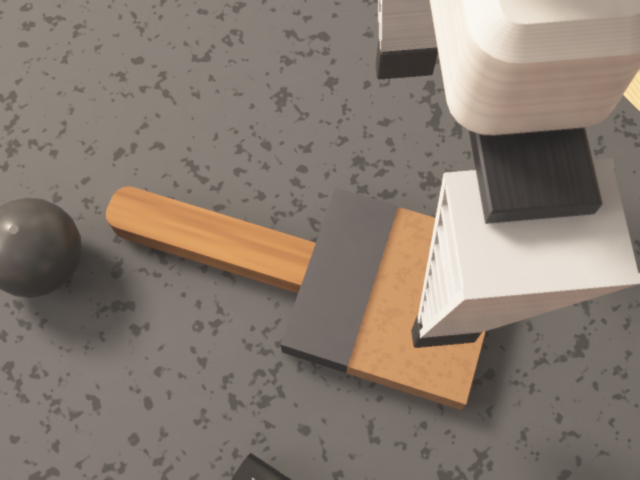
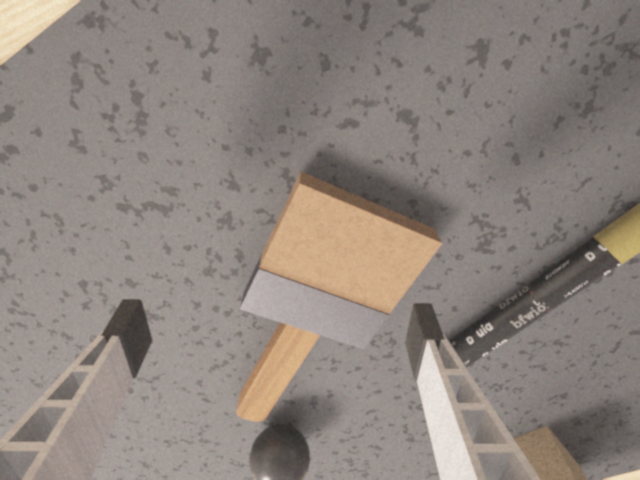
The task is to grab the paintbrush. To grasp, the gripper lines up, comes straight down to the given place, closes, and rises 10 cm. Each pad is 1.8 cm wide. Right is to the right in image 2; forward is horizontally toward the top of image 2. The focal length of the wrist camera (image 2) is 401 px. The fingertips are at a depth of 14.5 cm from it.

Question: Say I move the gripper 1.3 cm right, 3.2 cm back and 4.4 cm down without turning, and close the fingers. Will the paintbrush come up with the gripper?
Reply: Yes.
